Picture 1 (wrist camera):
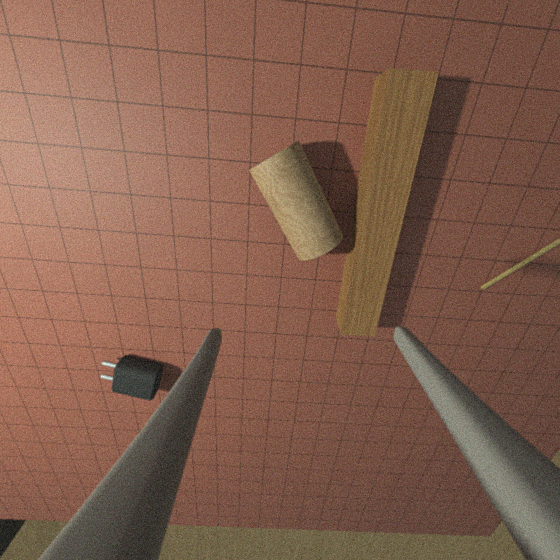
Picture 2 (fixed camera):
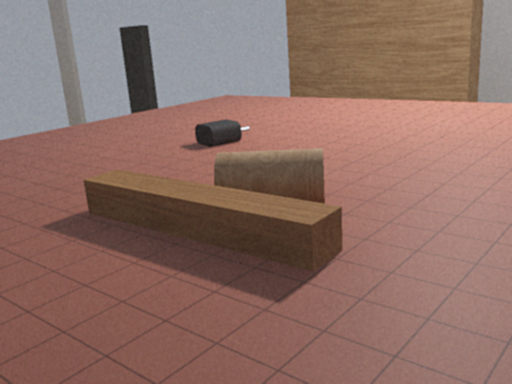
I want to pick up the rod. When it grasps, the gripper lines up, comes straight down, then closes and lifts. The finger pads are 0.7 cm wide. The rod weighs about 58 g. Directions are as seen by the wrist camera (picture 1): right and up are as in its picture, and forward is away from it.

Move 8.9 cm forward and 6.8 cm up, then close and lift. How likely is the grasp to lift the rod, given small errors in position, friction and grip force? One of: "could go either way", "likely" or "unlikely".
unlikely

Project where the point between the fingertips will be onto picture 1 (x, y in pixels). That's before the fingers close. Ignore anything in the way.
(294, 208)

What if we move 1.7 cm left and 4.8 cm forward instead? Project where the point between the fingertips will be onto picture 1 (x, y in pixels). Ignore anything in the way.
(267, 316)

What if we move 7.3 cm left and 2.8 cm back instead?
(37, 354)

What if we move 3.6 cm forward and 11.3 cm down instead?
(300, 548)

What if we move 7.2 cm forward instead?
(296, 311)

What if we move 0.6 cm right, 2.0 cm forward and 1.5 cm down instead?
(318, 358)

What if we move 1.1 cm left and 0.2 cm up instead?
(277, 328)

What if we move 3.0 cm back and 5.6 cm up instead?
(320, 132)

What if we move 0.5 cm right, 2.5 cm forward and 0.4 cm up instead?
(313, 313)
